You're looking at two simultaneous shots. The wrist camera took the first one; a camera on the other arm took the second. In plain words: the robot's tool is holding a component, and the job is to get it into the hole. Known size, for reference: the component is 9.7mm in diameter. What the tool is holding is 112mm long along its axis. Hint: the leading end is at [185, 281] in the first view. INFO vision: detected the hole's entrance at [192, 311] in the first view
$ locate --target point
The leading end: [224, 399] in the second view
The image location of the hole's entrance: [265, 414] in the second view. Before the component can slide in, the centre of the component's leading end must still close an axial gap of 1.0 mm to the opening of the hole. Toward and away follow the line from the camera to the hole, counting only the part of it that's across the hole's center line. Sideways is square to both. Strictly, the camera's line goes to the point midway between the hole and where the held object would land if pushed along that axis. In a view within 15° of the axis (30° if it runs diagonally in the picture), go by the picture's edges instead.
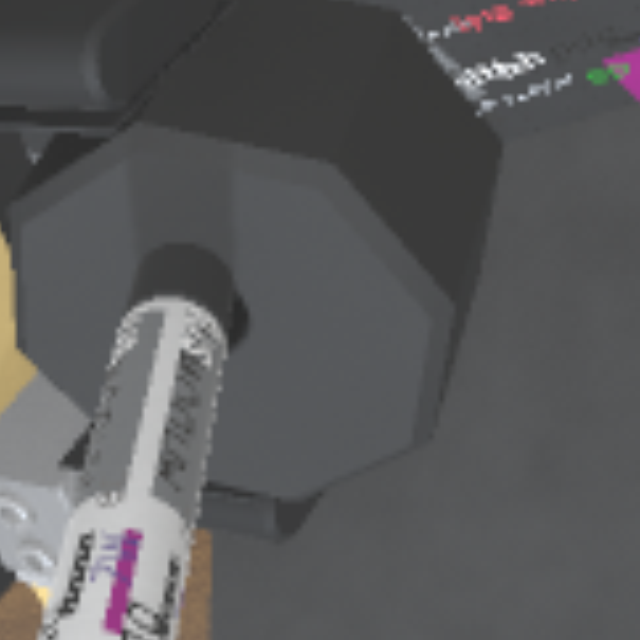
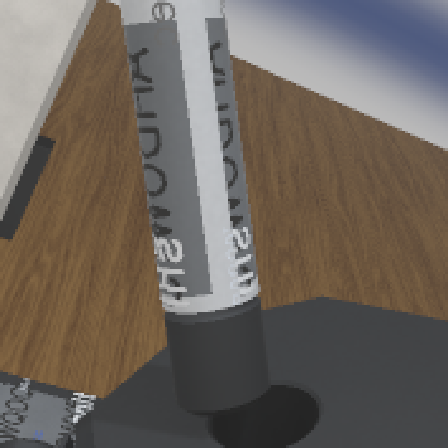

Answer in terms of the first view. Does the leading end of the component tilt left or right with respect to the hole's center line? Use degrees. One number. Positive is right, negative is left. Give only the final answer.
-7

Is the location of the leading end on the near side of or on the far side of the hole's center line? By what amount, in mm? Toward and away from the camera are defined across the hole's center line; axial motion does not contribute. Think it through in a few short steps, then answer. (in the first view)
The first view: leading end at [185, 281], hole at [192, 311]
The second view: leading end at [224, 399], hole at [265, 414]
Let g be the gap along the axis, d the offset away from the first view's camera, and s the offset to the right in the first view
s ≈ -1.9 mm
In the first view it looks -2.3 mm out along the axis: 0.68 g + 0.73 d + 0.01 s = -2.3
In the second view it looks 2.1 mm out along the axis: 0.8 g - 0.48 d + 0.37 s = 2.1
Solving: g = 1.0 mm, d = -4.1 mm
Final answer: near side, 4.1 mm

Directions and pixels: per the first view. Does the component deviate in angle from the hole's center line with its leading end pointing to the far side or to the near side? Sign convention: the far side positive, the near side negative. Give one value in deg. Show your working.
If it were straight, the component would be seen about 42° from end-on
It's seen about 31° from end-on
Its rear end leans 42 - 31 = 11° to the near side, so its leading end points to the far side
Final answer: 11

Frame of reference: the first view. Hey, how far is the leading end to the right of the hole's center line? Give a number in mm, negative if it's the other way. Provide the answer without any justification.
-1.9

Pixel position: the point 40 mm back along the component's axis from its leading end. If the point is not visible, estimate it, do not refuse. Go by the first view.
[128, 544]

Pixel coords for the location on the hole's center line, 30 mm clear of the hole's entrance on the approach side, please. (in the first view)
[90, 527]

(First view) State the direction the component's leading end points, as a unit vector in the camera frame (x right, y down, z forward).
[0.04, -0.58, 0.81]

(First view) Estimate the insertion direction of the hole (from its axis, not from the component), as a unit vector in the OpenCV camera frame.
[0.24, -0.67, 0.71]

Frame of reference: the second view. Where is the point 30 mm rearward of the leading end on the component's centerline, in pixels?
[187, 116]

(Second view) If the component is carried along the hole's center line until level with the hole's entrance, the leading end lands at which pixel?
[225, 407]

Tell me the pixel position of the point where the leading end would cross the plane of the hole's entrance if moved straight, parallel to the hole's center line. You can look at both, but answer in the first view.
[188, 275]
